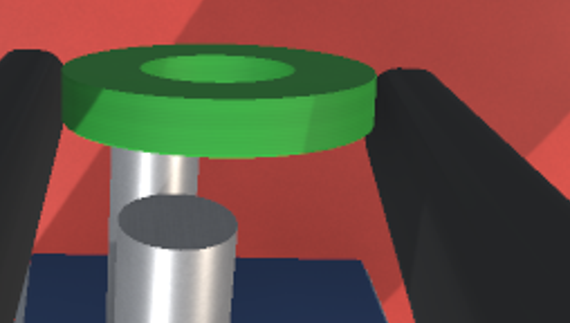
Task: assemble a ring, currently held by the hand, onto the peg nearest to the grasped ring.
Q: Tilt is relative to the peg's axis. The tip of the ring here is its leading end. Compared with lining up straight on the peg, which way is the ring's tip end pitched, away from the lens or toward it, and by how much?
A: Toward the lens, 10°
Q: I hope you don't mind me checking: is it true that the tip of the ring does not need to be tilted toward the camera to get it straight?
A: Yes
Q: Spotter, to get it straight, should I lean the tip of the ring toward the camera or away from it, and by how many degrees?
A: Away from the camera, 10°
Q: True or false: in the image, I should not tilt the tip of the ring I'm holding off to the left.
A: False
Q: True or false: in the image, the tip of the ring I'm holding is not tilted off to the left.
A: True
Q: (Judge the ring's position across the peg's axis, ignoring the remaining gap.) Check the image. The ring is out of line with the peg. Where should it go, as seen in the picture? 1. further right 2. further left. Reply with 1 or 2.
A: 2
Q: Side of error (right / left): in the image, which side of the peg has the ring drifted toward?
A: Right
